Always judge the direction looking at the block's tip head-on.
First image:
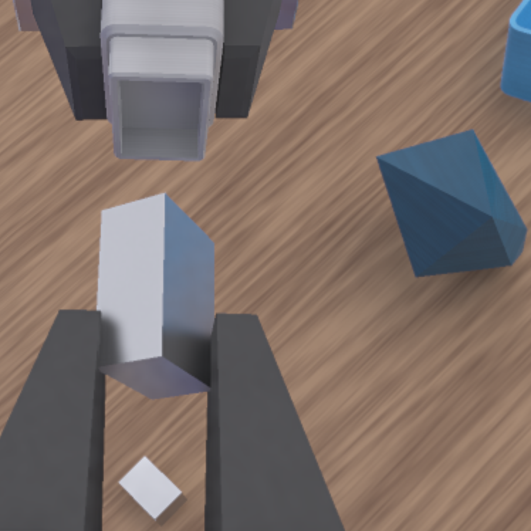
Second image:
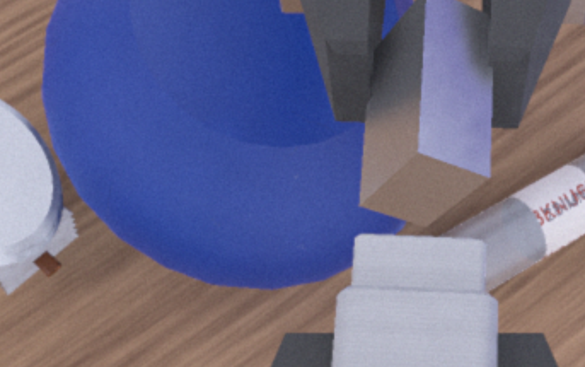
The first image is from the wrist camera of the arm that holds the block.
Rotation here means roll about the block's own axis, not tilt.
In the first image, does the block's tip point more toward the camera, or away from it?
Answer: away
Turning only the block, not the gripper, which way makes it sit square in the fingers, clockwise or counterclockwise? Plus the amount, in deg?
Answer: counterclockwise, 30°
